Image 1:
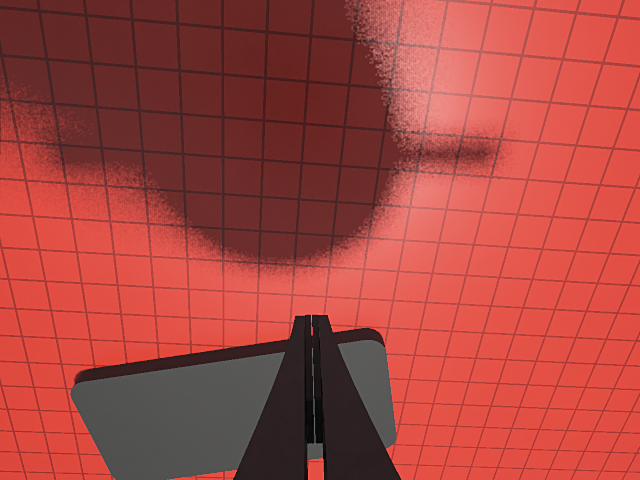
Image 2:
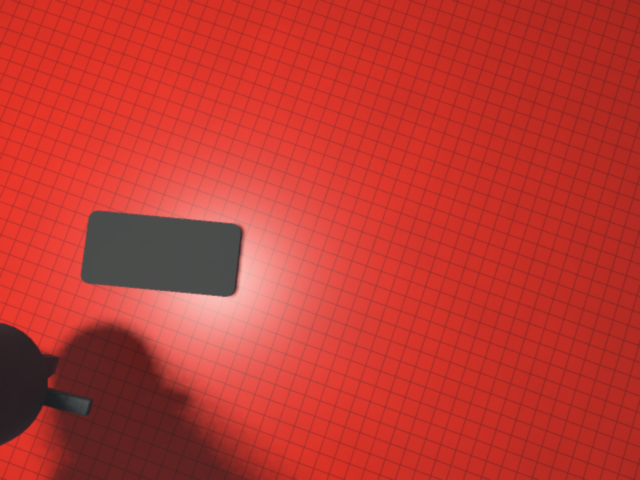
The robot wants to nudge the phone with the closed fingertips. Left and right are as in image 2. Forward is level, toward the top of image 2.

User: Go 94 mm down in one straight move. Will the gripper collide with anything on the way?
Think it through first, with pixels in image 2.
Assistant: Path of the gripper's tip: (53, 363) to (105, 347)
Height above the table: 80 mm to -14 mm
After 80 mm, a finger hits the table at (100, 343).
Answer: Yes
